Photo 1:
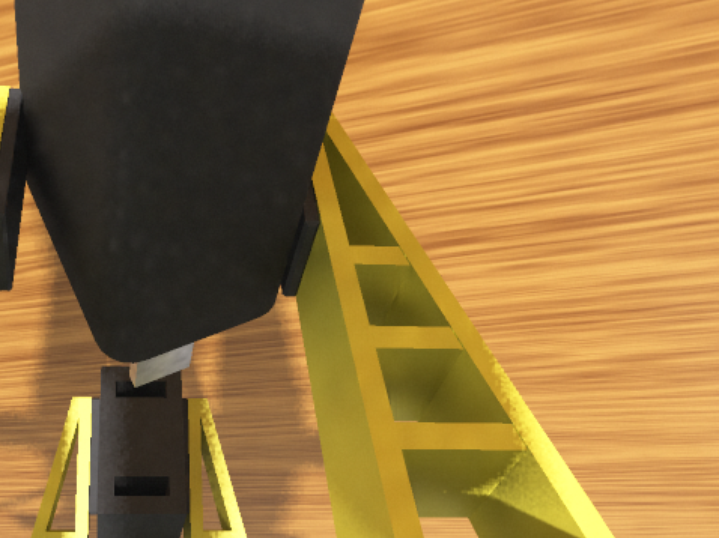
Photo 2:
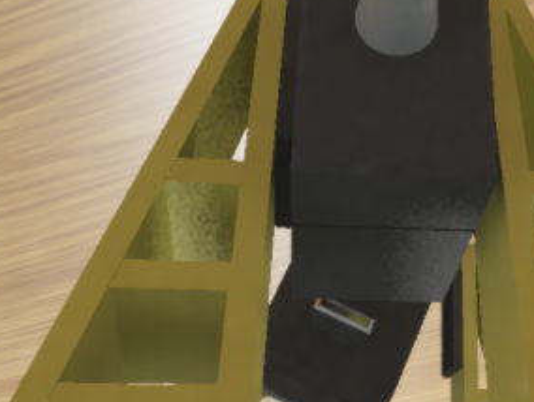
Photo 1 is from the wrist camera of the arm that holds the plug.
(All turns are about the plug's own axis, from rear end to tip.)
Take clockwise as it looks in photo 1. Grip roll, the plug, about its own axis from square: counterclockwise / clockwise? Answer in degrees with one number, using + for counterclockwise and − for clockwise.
23
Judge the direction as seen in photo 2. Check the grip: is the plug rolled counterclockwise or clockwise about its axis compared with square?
clockwise
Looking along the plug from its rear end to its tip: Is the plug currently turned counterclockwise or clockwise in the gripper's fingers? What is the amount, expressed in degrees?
counterclockwise, 23°
